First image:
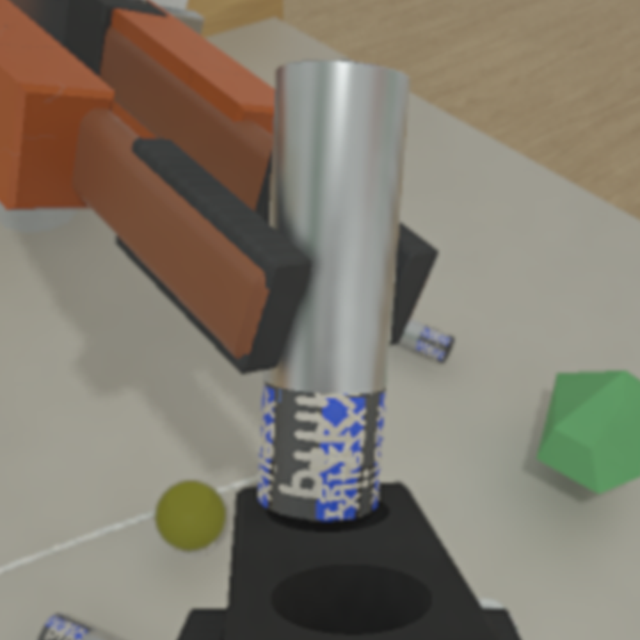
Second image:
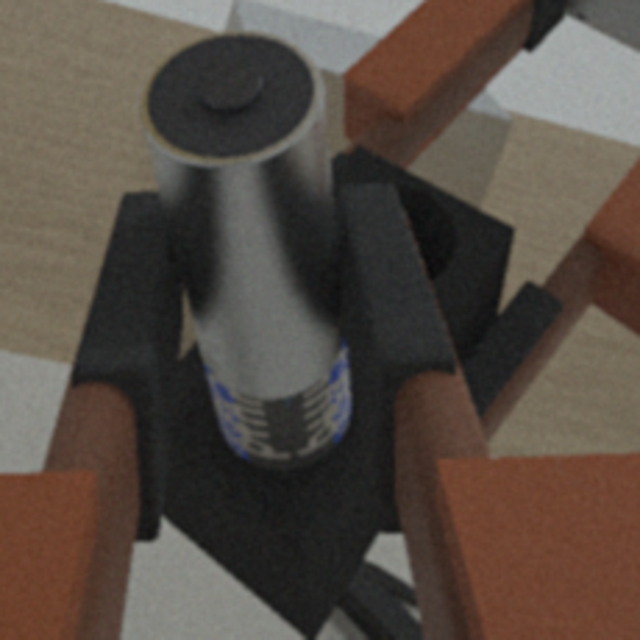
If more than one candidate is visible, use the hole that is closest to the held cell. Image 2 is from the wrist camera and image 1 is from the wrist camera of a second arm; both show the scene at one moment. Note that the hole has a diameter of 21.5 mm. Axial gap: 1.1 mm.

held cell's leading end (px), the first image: (317, 500)
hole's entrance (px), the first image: (328, 510)
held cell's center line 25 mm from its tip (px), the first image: (326, 360)
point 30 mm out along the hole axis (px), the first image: (327, 338)
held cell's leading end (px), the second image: (283, 402)
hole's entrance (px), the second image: (283, 388)
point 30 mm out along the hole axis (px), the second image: (274, 289)
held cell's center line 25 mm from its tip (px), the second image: (268, 313)
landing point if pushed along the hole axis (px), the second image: (284, 405)
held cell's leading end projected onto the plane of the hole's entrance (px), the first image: (317, 506)
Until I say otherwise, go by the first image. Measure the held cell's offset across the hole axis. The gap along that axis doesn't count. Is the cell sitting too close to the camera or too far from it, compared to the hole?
Too far
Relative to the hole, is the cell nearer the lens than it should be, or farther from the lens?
Farther
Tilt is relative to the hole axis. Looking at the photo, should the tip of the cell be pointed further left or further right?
It should be pointed further right.
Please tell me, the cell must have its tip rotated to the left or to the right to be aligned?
To the right.
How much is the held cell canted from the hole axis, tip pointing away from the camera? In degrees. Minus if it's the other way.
0
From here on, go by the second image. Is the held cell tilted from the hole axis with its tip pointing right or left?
right
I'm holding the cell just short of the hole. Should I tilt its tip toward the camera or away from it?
Away from the camera.
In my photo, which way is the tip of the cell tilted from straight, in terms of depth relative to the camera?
Toward the camera
